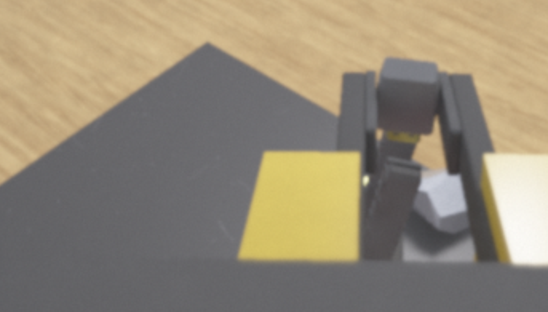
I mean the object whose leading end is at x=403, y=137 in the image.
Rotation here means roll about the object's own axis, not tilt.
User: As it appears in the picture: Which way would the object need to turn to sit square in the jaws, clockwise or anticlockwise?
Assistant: anticlockwise
